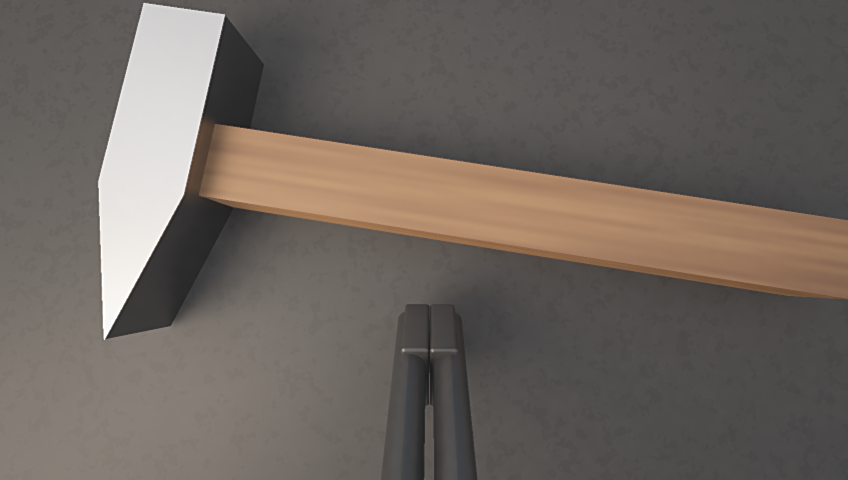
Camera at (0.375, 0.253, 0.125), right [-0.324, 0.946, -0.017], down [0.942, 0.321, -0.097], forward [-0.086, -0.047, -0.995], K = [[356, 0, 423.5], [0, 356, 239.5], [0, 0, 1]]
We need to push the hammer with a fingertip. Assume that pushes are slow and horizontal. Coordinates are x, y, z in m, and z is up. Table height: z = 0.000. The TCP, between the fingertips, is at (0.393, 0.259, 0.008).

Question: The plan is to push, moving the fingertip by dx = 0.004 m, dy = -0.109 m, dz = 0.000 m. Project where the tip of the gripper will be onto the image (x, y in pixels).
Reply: (117, 234)

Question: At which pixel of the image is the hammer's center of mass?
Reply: (223, 157)

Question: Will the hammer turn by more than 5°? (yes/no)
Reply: yes
